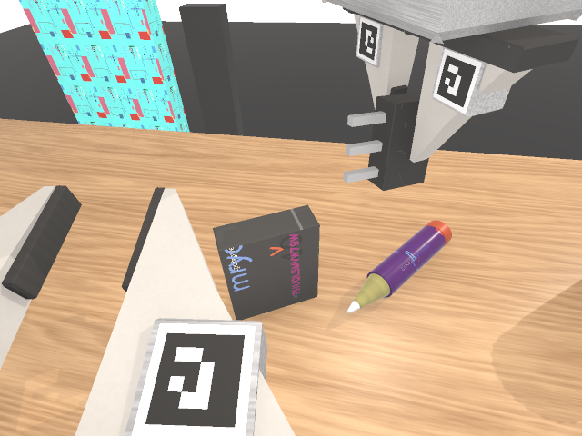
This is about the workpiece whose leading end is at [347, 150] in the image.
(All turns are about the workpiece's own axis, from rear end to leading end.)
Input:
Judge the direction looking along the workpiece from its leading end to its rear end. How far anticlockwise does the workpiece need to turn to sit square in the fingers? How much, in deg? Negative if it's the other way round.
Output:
-8
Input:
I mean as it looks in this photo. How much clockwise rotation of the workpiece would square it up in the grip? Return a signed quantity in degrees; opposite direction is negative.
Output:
+8
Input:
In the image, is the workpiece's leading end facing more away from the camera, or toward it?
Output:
toward
